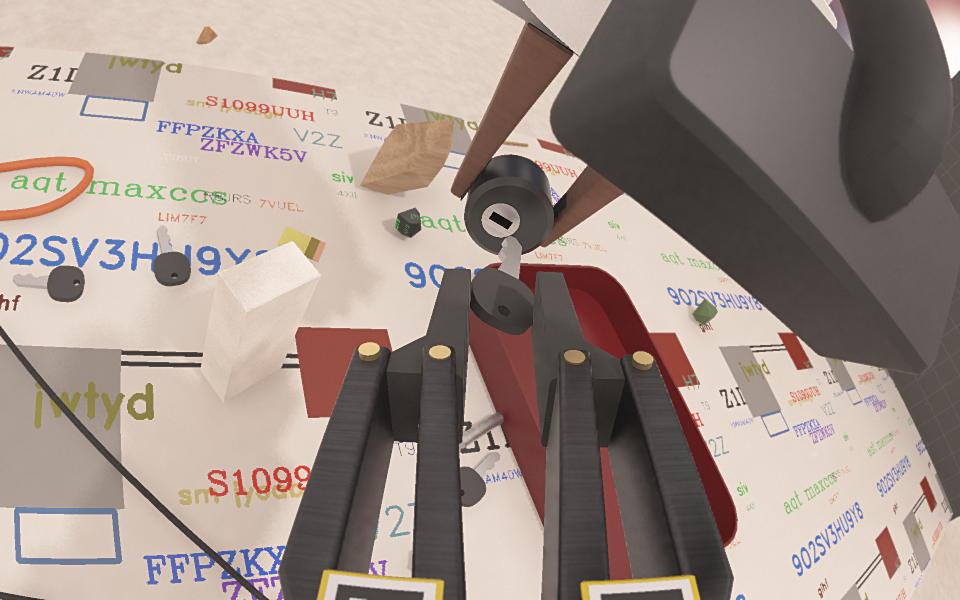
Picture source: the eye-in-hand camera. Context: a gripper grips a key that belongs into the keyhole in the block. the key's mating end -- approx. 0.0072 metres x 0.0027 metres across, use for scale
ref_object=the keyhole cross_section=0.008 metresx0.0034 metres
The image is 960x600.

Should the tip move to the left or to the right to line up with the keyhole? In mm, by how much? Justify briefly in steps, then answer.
Tip at [511, 239], keyhole at [500, 220]
Gap along the axis ≈ 8.8 mm
Pushed straight in, it lands at [511, 227]
Its miss has a component of 11.2 px to the right
Scale that way ≈ 2.88 px/mm
Offset = 11.2 / 2.88 = 3.9 mm
So: 3.9 mm left
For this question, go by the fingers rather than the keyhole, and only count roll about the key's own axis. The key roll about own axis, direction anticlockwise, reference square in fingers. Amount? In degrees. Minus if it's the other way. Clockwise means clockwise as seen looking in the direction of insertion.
-26
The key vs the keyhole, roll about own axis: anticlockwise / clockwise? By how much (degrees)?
4 degrees anticlockwise
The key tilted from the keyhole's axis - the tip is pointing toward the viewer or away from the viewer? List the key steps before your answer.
If it were straight, the key would be seen about 29° from end-on
It's seen about 35° from end-on
Its back end leans 35 - 29 = 6° away from the viewer, so its tip points toward the viewer
So: Toward
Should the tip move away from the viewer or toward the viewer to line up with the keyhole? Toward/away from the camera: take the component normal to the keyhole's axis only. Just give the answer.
Toward
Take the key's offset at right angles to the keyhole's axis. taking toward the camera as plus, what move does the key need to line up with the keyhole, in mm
+2.6 mm
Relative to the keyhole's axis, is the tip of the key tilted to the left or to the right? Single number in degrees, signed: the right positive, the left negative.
4
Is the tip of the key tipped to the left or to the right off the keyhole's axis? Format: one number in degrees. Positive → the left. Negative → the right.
-4
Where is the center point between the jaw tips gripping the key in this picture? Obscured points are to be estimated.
[502, 302]
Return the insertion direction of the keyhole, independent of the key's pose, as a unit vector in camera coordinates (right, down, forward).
[0.06, -0.58, 0.81]
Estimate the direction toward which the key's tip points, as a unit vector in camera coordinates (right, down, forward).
[0.12, -0.65, 0.75]
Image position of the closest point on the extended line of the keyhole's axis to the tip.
[500, 232]
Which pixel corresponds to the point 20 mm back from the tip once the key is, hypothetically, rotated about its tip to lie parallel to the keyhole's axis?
[510, 271]
